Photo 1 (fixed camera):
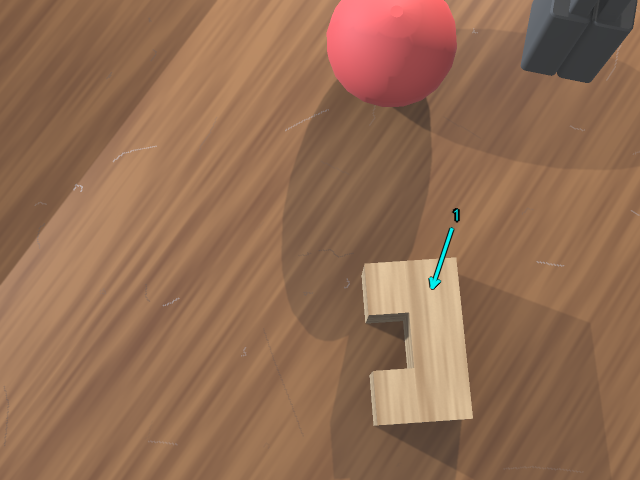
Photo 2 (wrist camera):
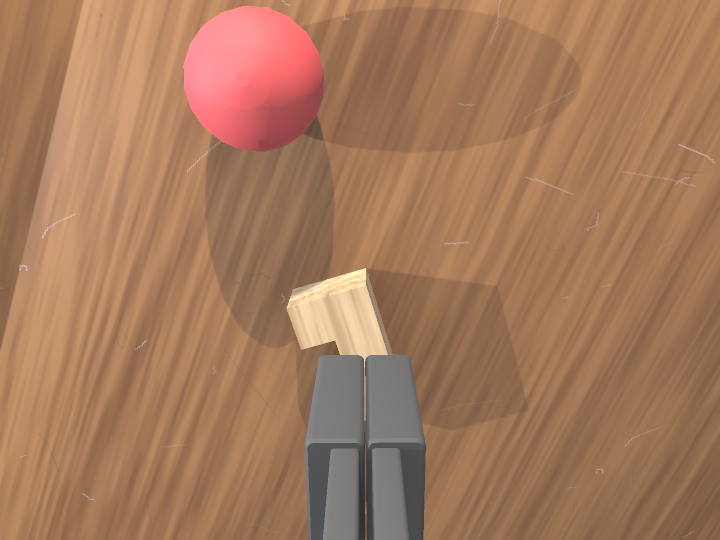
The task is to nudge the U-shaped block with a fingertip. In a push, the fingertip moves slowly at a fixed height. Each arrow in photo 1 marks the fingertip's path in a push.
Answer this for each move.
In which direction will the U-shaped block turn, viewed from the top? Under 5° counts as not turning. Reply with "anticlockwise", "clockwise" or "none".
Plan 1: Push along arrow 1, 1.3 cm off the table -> none
